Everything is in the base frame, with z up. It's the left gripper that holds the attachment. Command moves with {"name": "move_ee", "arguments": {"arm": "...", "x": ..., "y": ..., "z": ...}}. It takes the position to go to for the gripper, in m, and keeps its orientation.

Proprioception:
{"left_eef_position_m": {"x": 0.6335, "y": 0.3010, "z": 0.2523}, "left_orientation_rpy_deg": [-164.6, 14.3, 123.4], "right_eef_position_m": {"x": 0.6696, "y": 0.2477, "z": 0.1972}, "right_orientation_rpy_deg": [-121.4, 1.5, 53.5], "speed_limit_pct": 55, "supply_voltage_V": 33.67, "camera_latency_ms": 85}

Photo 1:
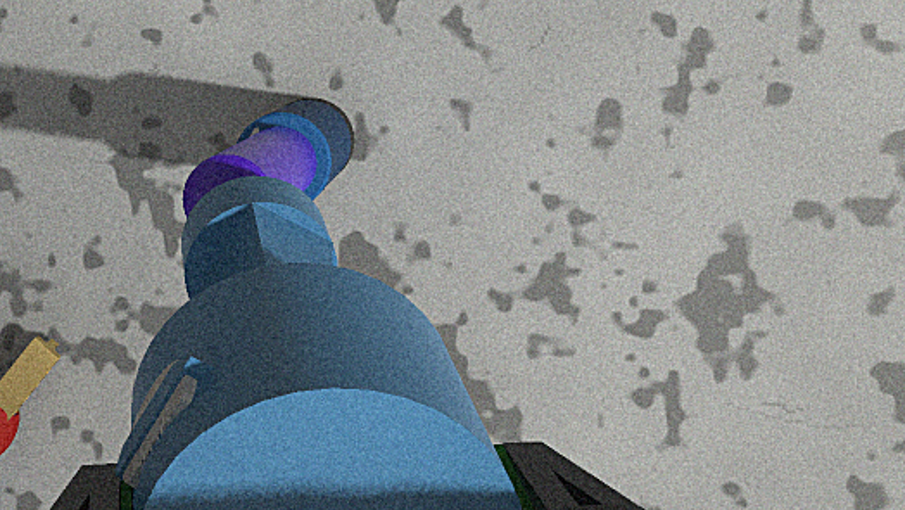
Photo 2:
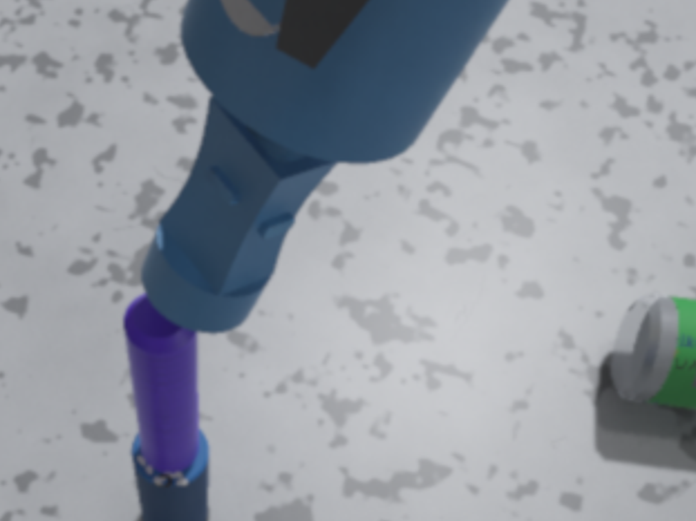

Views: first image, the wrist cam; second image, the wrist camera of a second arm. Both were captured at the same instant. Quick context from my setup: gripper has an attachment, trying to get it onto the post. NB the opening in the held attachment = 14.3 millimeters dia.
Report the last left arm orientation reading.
[-164.6, 14.3, 123.4]
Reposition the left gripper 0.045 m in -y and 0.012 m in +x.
{"name": "move_ee", "arguments": {"arm": "left", "x": 0.6455, "y": 0.2560, "z": 0.2523}}
